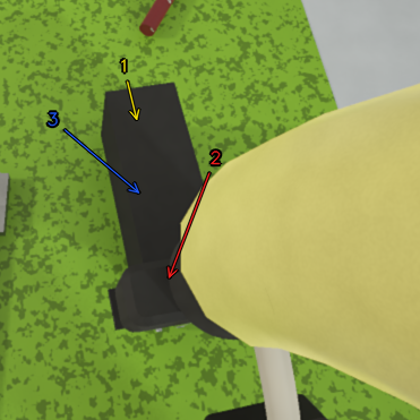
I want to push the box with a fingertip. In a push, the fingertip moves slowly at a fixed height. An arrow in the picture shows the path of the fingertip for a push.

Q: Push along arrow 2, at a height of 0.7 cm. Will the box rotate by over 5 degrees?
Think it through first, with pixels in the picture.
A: The push goes from [209, 173] to [169, 277].
In the picture, it goes mostly down.
The center of mass is at [153, 188]. Projected to the push's height, it's at [148, 200].
The push's line passes right of the center of mass.
Pushing down, right of the center of mass, turns it clockwise.
Answer: Yes.
